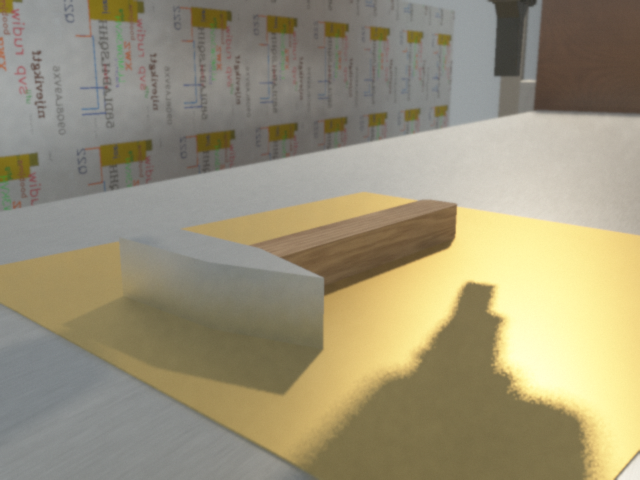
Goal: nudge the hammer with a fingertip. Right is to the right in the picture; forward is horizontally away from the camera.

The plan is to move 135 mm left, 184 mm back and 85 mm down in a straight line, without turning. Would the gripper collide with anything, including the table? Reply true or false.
true
